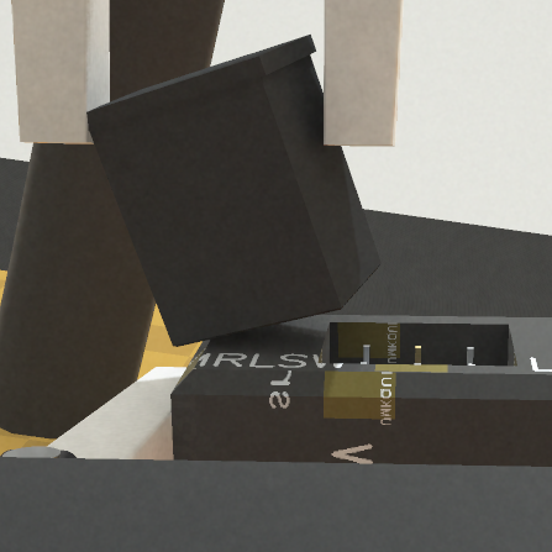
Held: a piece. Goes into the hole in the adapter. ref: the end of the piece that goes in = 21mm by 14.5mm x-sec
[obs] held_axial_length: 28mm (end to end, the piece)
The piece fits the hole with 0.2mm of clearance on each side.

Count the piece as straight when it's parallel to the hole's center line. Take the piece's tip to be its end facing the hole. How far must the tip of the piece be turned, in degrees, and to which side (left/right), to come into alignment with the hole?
18.3 degrees, left
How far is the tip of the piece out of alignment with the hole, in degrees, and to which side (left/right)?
18.3 degrees, right
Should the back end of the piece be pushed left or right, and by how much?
Right, 18.3°
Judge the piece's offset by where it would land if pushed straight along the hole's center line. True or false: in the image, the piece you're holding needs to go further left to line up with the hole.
False
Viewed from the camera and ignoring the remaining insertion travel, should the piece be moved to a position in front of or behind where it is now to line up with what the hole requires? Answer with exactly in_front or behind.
in_front
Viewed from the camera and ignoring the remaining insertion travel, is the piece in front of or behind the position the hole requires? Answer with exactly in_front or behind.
behind
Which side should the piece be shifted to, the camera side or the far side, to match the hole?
The camera side, 2.1 mm.
